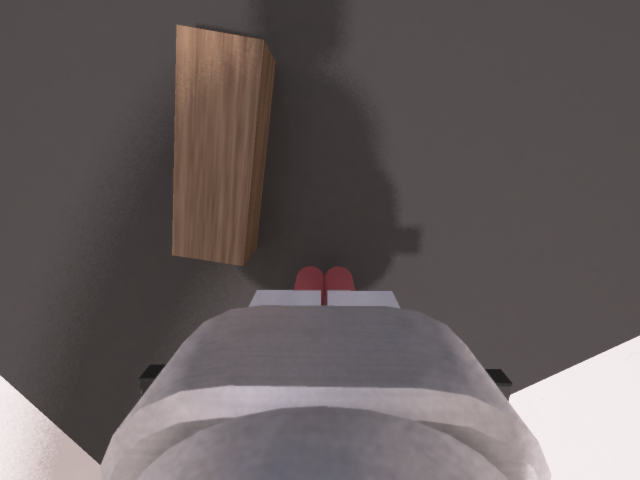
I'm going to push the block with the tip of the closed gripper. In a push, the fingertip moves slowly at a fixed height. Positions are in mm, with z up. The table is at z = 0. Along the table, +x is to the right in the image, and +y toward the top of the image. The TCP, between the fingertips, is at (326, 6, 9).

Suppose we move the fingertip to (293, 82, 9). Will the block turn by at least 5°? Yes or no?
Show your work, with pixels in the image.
The push goes from (324, 290) to (240, 107).
In the image, it goes mostly up.
The center of mass is at (224, 158).
The push's line passes right of the center of mass.
Pushing up, right of the center of mass, turns it counterclockwise.
Answer: Yes
